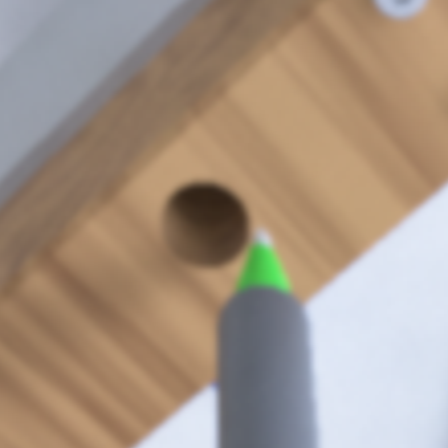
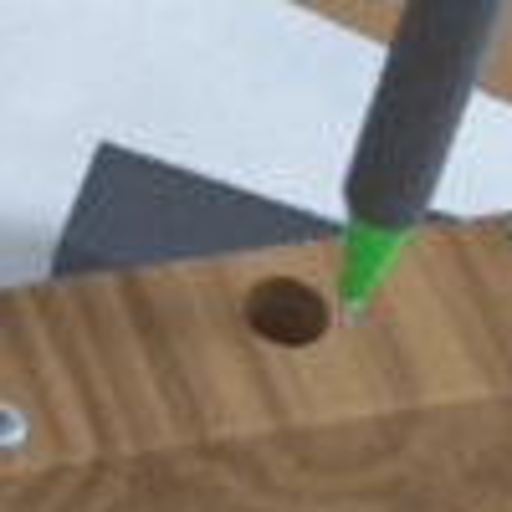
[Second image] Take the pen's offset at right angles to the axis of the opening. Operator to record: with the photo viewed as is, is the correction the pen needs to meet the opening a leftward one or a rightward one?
Leftward

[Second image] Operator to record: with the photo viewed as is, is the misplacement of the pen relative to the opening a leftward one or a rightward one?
Rightward

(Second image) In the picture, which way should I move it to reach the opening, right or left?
left

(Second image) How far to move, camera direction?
1.0 mm away from the camera.

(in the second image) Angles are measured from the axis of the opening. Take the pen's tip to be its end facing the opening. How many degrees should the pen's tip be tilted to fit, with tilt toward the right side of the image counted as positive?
2°

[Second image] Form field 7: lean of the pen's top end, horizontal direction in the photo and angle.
Right, 2°

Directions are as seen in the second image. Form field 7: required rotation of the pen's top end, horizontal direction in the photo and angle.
Left, 2°
